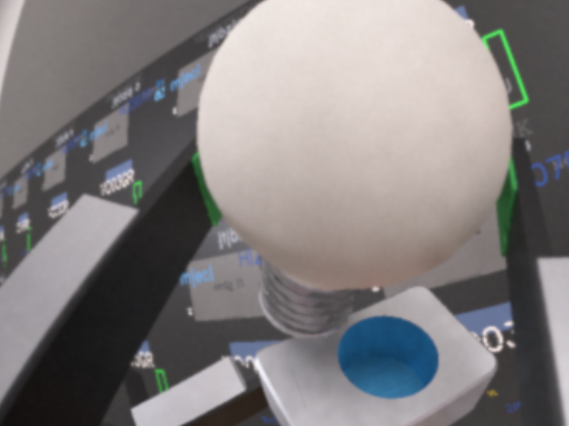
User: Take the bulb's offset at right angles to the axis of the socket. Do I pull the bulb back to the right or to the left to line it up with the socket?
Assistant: right
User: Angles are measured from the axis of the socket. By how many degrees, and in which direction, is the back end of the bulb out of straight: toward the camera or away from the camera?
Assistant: 1.7°, toward the camera
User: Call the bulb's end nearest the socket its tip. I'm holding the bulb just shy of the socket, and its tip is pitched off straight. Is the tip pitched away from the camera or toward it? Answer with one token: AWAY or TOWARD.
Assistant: AWAY
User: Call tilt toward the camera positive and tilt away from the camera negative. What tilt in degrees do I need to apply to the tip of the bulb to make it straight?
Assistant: +1.7°
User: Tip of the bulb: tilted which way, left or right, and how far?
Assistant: 10.3° to the left
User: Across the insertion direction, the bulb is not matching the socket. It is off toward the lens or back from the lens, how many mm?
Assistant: Back from the lens, 12.6 mm.
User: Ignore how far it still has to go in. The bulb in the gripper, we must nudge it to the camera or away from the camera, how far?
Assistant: To the camera, 12.6 mm.
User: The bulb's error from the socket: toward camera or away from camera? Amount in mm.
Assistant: Away from camera, 12.6 mm.
